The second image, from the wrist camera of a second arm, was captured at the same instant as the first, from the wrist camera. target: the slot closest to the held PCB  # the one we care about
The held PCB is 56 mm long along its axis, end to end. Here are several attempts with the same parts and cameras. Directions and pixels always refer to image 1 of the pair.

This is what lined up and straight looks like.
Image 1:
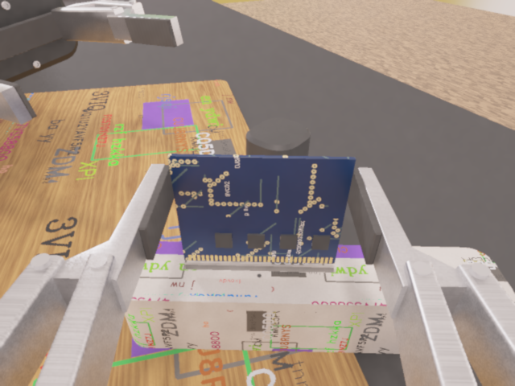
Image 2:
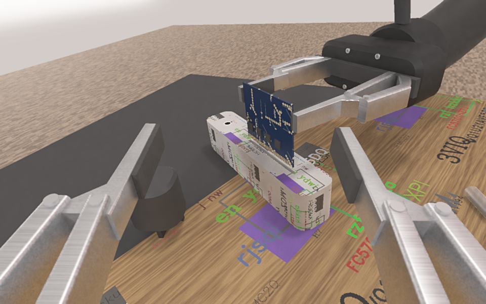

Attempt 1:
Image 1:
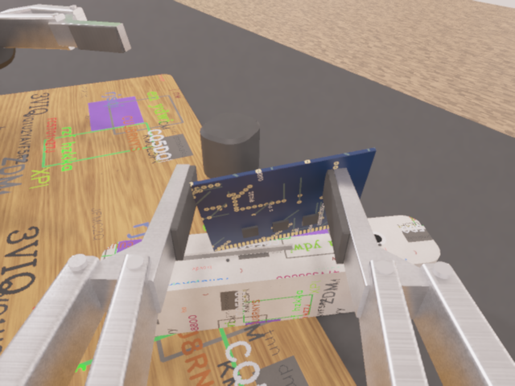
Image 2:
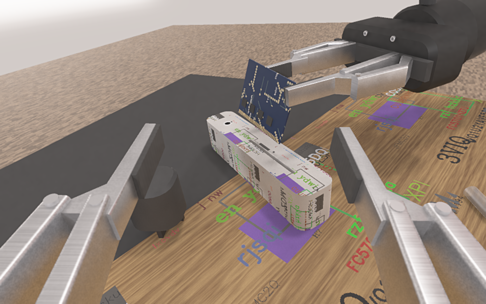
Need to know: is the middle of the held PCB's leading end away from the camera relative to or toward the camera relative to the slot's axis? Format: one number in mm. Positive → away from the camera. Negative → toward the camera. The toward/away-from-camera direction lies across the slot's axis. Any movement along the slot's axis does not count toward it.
-2.2
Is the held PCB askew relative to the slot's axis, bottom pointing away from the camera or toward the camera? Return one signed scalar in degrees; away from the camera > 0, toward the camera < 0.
+17
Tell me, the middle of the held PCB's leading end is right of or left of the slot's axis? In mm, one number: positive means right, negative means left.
+28.2
